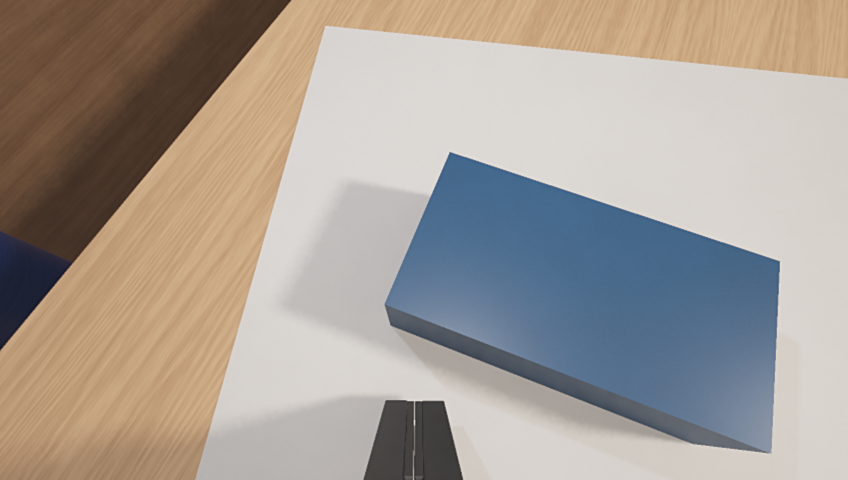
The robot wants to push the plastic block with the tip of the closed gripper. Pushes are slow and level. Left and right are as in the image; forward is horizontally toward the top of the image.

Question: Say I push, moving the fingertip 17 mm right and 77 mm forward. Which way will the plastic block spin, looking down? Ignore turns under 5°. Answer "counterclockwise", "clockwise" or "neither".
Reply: clockwise

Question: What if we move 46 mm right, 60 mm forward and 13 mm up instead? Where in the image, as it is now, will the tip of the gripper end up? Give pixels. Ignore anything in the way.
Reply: [539, 255]

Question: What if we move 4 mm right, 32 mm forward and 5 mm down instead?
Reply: [425, 340]

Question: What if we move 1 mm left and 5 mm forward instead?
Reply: [412, 417]

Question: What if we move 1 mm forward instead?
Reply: [414, 428]
